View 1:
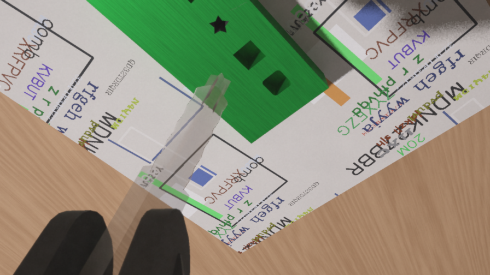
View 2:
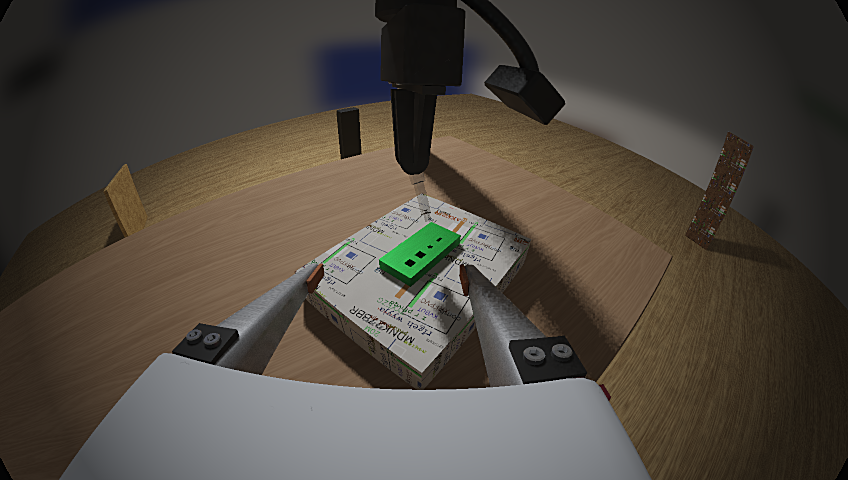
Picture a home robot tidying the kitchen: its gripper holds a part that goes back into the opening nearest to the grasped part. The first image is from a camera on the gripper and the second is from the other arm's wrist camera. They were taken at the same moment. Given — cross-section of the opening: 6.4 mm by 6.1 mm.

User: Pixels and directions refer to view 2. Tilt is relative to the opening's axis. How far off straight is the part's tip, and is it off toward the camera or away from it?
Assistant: 17.3°, toward the camera

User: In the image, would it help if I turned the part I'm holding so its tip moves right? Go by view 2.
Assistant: No

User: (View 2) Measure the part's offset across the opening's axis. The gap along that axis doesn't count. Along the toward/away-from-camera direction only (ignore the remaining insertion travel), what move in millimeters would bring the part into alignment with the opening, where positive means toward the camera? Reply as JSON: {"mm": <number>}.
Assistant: {"mm": -1.3}

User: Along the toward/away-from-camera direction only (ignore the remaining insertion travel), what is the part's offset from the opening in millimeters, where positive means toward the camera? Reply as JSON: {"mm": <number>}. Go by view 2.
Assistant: {"mm": 1.3}

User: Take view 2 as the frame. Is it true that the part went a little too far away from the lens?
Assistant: No

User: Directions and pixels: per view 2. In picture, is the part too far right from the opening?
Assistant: No
